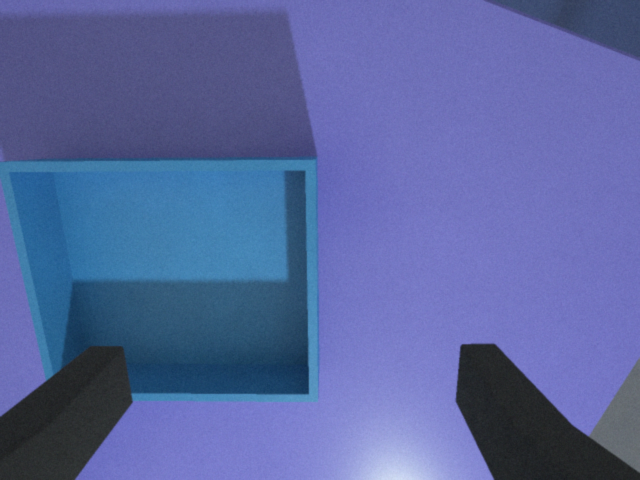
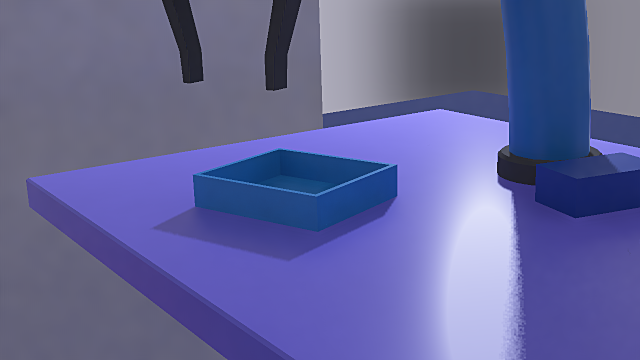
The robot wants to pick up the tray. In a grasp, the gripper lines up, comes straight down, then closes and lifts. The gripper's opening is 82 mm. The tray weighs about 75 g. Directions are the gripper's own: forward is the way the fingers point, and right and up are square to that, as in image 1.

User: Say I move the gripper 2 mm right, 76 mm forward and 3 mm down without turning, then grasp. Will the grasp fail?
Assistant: No.

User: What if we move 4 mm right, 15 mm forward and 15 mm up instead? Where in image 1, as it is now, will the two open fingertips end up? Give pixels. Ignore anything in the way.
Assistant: [160, 295] and [457, 293]

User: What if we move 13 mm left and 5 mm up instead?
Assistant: [74, 358] and [405, 356]

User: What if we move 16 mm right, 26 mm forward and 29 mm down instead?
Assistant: [228, 404] and [474, 403]
